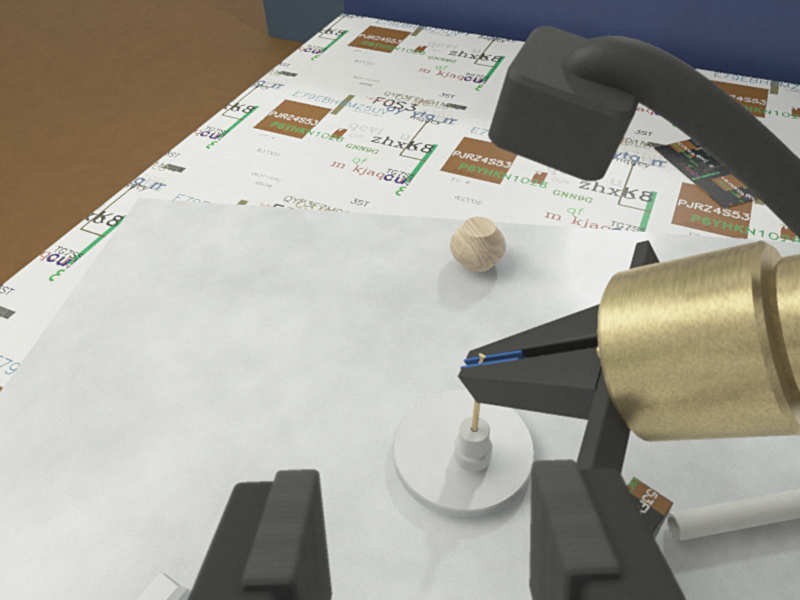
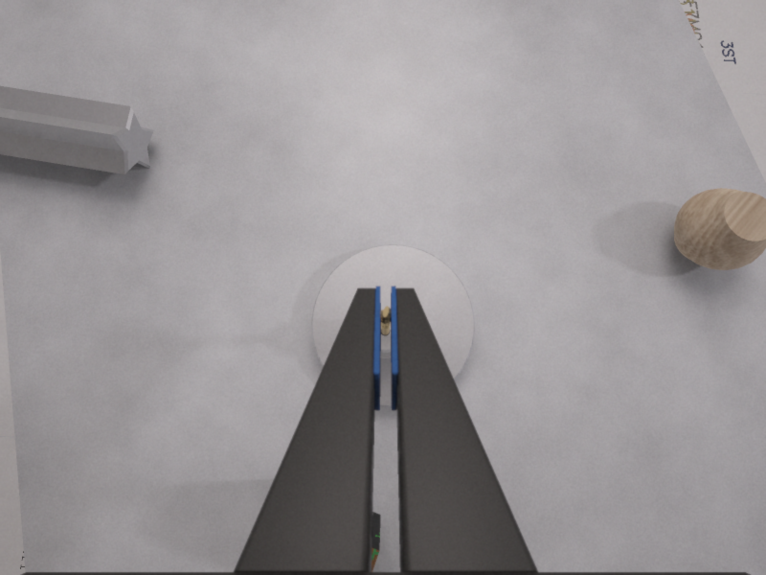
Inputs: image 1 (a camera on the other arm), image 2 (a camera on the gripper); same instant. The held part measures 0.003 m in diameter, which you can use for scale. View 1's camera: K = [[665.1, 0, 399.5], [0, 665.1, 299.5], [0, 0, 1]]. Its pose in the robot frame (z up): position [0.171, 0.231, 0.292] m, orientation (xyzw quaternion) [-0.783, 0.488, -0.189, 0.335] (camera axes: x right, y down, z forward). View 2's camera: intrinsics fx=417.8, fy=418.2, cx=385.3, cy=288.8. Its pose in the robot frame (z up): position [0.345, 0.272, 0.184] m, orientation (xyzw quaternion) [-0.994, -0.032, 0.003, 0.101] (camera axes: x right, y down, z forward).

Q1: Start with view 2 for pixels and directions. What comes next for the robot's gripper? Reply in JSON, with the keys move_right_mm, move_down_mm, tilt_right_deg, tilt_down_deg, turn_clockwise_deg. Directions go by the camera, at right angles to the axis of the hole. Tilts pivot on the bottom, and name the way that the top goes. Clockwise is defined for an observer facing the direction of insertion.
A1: {"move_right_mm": -0.1, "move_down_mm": 0.0, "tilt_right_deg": 0, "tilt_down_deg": -1, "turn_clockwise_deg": 0}
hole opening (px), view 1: (474, 428)
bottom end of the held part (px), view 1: (474, 428)
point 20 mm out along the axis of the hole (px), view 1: (476, 403)
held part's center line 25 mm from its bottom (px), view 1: (477, 396)
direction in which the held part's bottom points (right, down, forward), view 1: [0.02, 0.71, 0.71]
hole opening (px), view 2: (385, 331)
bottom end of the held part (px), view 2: (385, 331)
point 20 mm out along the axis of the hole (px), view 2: (385, 324)
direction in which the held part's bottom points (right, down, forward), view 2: [0.00, 0.19, 0.98]
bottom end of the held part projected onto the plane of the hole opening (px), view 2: (385, 331)
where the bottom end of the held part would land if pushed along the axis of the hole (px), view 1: (474, 428)
